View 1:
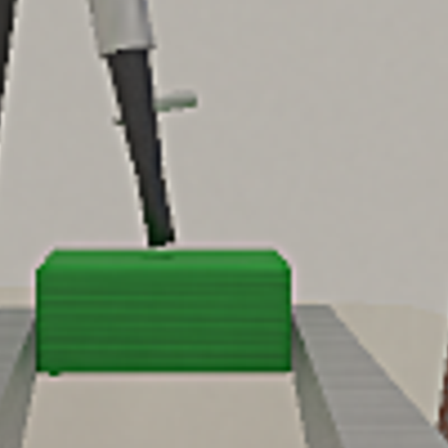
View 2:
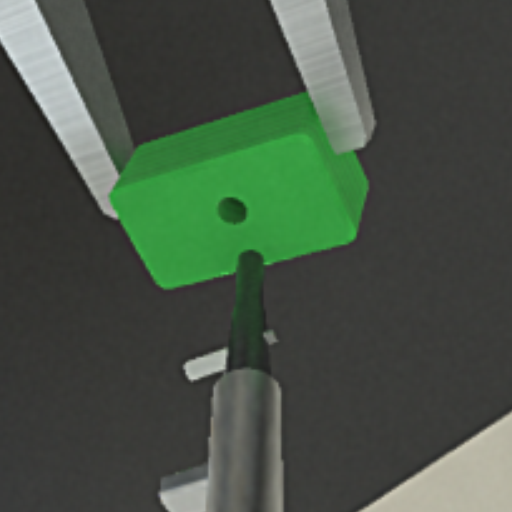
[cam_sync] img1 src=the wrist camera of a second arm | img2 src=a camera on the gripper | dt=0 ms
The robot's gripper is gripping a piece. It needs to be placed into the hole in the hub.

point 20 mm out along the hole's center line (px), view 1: (155, 126)
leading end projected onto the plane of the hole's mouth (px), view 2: (251, 258)
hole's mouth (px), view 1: (156, 256)
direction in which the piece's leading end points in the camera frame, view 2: [0.03, -0.54, 0.84]
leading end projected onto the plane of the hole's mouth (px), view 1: (162, 249)
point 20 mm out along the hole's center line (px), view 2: (201, 283)
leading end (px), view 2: (250, 260)
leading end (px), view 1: (162, 245)
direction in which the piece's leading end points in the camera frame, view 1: [0.18, 0.98, -0.08]

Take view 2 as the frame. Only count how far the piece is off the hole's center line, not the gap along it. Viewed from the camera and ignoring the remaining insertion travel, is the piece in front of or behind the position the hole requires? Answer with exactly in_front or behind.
behind

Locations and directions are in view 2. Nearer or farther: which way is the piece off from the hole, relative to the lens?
Farther
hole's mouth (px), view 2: (232, 210)

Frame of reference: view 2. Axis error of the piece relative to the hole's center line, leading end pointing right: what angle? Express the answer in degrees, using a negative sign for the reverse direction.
-11
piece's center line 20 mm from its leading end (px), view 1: (140, 125)
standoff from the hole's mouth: 0.1 cm
